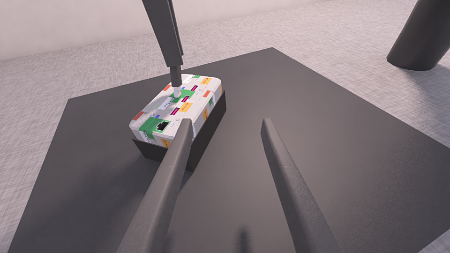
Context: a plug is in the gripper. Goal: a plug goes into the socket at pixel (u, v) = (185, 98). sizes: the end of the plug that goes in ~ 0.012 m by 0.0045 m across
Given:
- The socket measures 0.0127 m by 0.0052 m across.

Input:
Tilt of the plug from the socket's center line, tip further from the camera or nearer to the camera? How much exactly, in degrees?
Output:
17 deg nearer
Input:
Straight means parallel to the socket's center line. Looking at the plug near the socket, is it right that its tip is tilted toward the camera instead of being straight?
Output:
Yes
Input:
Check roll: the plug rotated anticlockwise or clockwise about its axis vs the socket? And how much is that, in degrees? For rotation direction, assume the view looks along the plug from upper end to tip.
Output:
Can't tell exactly from this view: somewhere between 3 deg anticlockwise and 42 deg anticlockwise. I'd look again from closer, or from another side.
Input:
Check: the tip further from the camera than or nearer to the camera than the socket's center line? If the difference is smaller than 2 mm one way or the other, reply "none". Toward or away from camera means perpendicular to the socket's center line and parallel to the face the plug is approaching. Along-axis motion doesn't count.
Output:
further
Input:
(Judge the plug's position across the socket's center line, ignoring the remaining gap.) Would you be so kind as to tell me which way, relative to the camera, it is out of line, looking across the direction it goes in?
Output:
Away from the camera
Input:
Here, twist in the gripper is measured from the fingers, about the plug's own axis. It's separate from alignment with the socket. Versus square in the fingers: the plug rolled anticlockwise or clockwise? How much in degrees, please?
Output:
Unclear from this view: probably between 20 deg clockwise and 20 deg anticlockwise. A closer look or another angle would help.
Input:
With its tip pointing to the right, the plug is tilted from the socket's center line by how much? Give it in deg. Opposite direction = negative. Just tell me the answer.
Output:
-12
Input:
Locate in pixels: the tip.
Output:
(177, 96)
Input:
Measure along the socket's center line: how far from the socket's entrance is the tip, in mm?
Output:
2 mm
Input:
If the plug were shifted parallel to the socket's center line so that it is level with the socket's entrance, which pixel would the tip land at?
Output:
(178, 97)
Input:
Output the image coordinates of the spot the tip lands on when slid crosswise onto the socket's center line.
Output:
(185, 97)
